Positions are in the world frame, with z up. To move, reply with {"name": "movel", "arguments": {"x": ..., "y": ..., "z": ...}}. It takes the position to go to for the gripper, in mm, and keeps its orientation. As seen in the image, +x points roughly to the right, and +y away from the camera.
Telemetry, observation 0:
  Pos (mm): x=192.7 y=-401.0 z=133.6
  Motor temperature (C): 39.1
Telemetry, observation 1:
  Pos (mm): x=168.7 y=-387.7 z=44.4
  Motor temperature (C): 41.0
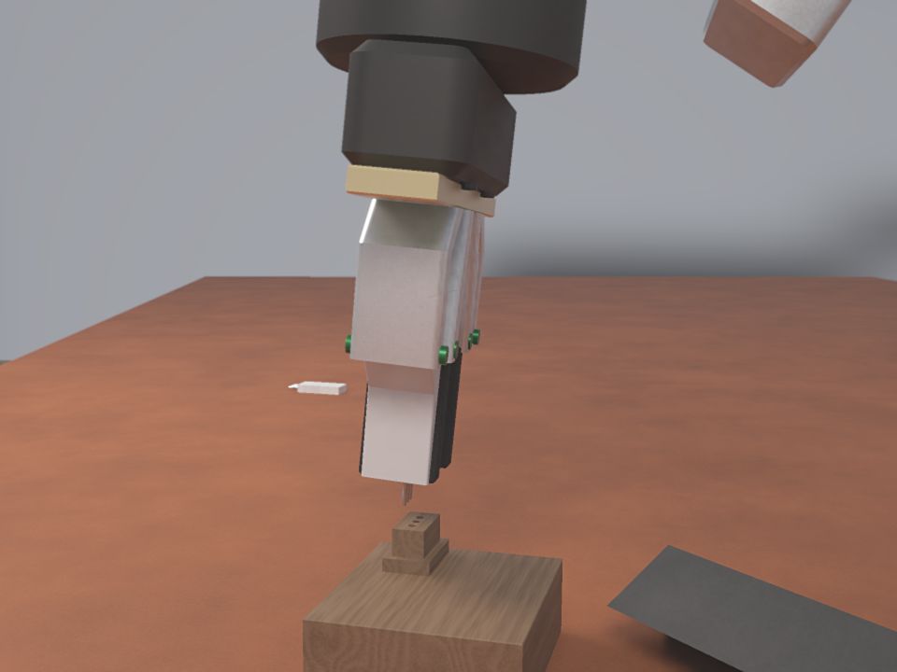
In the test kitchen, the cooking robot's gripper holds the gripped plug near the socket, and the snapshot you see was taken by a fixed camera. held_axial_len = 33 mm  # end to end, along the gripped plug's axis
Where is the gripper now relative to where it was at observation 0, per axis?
x=-24.0 y=13.3 z=-89.2
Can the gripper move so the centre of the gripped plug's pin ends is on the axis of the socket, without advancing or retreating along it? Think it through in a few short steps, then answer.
Now at x=168.7 y=-387.7 z=44.4
Move by x=2.5 y=-3.2 z=0.0
x: 168.7 + 2.5 = 171.2
y: -387.7 - 3.2 = -390.9
z: 44.4 + 0.0 = 44.4
So: {"name": "movel", "arguments": {"x": 171.2, "y": -390.9, "z": 44.4}}
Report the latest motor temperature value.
41.0 C
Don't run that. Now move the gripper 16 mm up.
{"name": "movel", "arguments": {"x": 168.7, "y": -387.7, "z": 60.4}}
